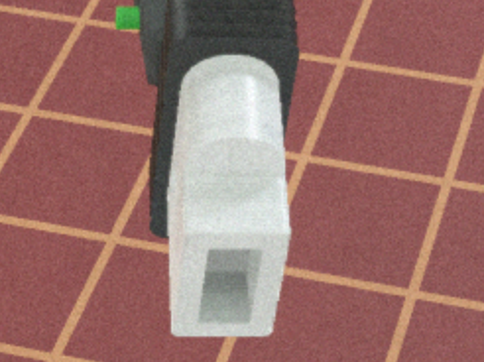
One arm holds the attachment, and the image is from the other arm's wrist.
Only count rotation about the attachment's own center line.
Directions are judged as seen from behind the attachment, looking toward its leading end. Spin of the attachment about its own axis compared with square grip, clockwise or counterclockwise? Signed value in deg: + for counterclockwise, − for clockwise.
5
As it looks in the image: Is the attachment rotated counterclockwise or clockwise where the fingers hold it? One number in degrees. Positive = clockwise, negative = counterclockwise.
5
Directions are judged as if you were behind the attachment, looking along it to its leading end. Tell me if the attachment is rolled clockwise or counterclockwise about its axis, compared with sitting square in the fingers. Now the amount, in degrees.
Counterclockwise, 5 degrees
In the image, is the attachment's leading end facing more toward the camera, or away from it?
Toward
